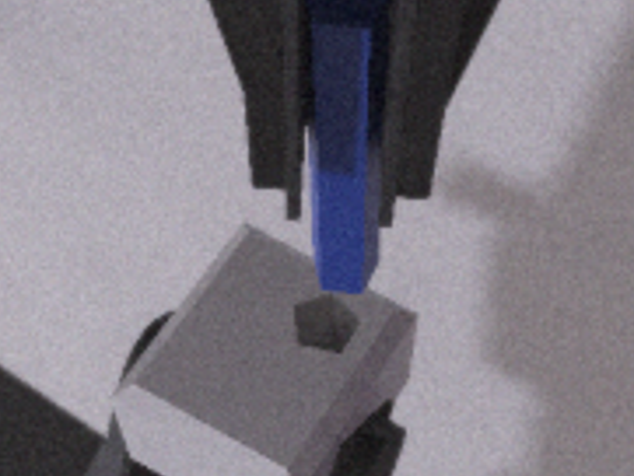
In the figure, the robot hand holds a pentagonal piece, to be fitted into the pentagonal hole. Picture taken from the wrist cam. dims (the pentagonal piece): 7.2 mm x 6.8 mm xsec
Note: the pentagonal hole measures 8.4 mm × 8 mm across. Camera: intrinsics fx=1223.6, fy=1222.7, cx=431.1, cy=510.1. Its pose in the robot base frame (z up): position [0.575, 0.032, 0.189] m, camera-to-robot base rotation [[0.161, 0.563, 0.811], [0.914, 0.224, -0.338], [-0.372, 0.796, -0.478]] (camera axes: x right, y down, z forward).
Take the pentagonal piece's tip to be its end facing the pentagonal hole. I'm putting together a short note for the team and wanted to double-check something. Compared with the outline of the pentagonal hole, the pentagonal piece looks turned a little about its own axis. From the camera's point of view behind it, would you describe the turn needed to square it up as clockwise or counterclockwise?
Clockwise
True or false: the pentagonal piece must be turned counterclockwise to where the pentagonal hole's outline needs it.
False
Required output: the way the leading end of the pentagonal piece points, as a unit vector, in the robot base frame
[0.95, -0.29, -0.14]
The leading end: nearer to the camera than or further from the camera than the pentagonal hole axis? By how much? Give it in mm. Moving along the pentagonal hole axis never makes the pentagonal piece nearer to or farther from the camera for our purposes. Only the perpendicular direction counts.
nearer, 0.4 mm
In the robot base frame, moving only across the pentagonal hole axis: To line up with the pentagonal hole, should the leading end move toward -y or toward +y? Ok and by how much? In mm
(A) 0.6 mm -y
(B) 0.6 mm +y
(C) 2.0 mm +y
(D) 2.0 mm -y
D
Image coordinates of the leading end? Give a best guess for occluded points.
(344,268)
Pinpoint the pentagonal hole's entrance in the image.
(325,322)
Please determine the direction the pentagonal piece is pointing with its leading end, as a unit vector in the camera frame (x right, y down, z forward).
[-0.07, 0.36, 0.93]
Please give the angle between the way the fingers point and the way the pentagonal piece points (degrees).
2°
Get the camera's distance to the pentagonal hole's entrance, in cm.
14.6 cm
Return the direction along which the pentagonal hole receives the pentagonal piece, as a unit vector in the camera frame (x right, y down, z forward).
[-0.08, 0.36, 0.93]
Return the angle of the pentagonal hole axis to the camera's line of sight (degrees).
30°
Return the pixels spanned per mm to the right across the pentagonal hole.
8.6
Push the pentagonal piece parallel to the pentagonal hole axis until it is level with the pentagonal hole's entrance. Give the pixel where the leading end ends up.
(343,326)
